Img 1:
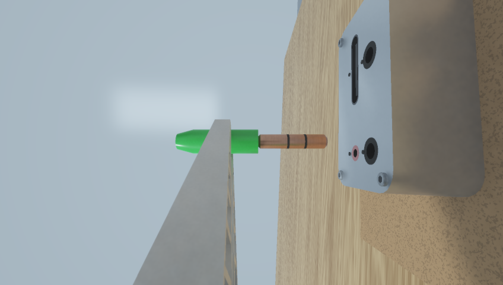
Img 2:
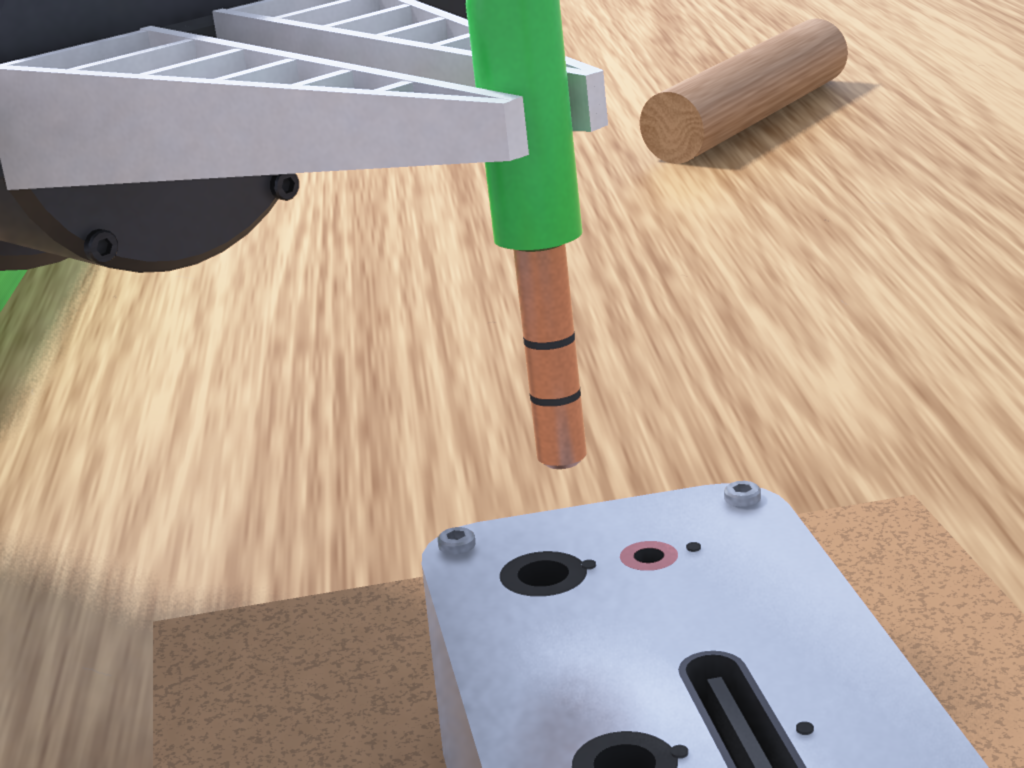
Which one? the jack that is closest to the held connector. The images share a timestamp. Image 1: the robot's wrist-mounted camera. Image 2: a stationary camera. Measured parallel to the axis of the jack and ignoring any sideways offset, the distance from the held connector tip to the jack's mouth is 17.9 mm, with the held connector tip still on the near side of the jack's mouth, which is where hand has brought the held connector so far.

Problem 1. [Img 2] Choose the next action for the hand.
Tilt the held connector's rear end 2 degrees nearer to the camera, pivoting on its tip. Shift the held connector 3.6 mm to the left and 3.1 mm further from the camera. Then push it straight in.
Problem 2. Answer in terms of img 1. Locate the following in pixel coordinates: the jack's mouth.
(370, 151)
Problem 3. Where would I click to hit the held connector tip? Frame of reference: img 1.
(325, 141)
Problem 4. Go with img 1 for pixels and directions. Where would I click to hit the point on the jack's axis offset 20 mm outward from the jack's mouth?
(323, 149)
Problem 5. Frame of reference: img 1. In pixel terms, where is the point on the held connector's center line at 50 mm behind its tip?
(212, 141)
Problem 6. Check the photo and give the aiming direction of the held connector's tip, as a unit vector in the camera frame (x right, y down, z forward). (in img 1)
[1.00, 0.00, 0.00]
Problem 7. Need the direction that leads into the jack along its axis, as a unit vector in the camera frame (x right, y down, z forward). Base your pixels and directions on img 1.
[1.00, 0.04, -0.03]
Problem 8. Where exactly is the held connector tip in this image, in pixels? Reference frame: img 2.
(562, 461)
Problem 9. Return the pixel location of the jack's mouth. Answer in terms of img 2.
(543, 573)
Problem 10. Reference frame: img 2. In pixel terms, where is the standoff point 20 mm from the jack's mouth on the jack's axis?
(532, 438)
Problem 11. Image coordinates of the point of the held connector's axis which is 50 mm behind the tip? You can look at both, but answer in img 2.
(520, 71)
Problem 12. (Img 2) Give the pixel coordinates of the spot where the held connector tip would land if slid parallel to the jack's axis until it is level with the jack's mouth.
(571, 583)
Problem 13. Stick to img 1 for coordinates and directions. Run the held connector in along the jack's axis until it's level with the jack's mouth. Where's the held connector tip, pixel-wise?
(366, 143)
